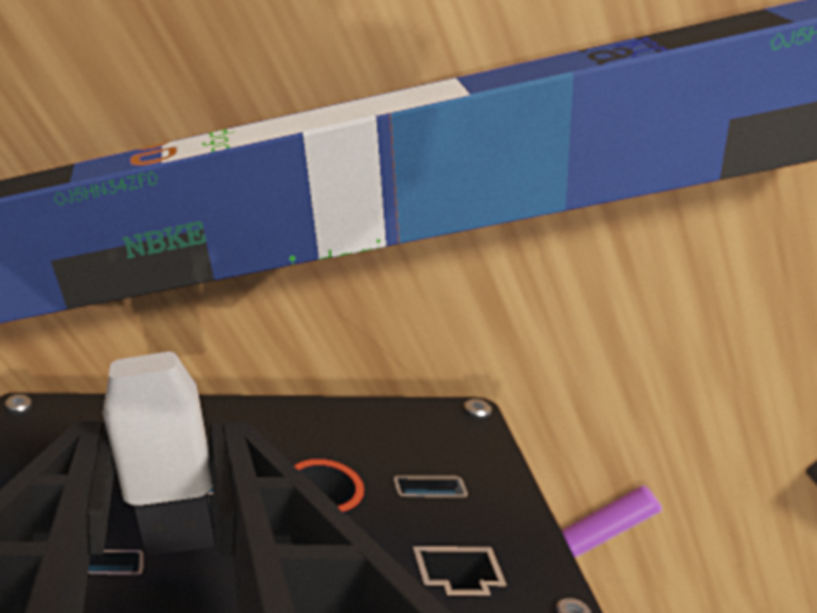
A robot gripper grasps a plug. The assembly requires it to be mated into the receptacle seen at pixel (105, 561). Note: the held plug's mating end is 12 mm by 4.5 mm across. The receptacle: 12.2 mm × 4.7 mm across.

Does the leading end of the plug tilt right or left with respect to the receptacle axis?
right
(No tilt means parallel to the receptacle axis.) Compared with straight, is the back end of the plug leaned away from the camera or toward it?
Away from the camera
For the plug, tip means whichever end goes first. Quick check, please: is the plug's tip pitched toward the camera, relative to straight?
Yes
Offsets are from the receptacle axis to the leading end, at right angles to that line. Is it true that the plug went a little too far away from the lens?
No
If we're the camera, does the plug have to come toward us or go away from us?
away from us
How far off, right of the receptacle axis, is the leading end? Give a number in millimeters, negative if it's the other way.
13.0
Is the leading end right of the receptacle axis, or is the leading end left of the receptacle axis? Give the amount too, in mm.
right, 13.0 mm
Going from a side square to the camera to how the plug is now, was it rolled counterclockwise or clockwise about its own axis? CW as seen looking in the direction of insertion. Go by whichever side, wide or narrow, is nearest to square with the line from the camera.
clockwise
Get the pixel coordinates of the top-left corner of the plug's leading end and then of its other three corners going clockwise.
(146, 540), (215, 531), (216, 547), (145, 557)
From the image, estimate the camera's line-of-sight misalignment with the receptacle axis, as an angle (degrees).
43.1°
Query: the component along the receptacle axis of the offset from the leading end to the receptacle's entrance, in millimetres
6.0 mm
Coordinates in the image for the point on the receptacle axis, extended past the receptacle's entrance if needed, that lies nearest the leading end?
(103, 537)
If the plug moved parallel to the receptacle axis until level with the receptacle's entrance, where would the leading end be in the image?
(180, 568)
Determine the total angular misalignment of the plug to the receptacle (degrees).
12.9°
